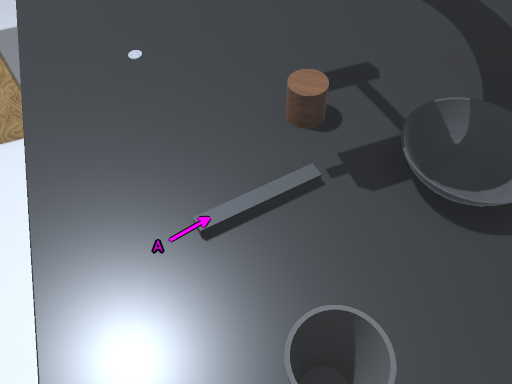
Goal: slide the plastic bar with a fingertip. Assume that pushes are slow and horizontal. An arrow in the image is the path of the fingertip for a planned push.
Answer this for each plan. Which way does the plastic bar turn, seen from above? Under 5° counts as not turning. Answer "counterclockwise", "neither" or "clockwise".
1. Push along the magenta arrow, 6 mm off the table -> neither
